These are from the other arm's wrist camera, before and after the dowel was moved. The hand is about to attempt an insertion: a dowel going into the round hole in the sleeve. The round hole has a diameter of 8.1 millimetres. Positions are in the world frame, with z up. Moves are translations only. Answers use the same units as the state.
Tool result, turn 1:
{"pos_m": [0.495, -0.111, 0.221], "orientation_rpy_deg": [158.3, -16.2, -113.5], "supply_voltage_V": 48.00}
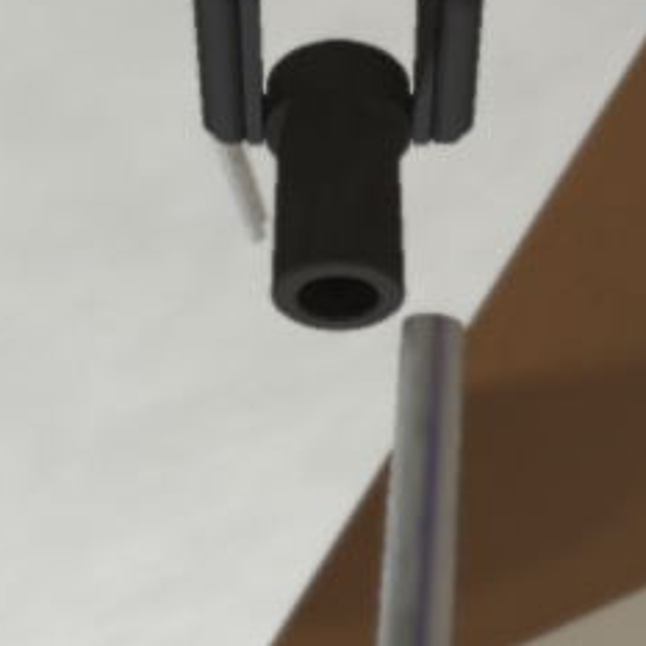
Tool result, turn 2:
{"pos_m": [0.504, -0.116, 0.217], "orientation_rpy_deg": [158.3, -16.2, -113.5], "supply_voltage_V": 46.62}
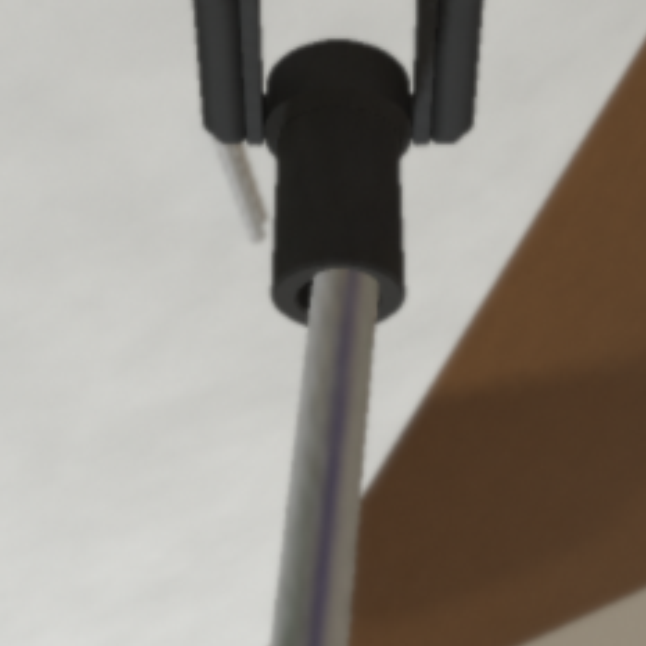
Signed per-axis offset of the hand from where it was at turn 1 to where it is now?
[0.009, -0.005, -0.004]
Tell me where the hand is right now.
[0.504, -0.116, 0.217]
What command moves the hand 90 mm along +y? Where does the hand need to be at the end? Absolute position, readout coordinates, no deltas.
[0.504, -0.026, 0.217]
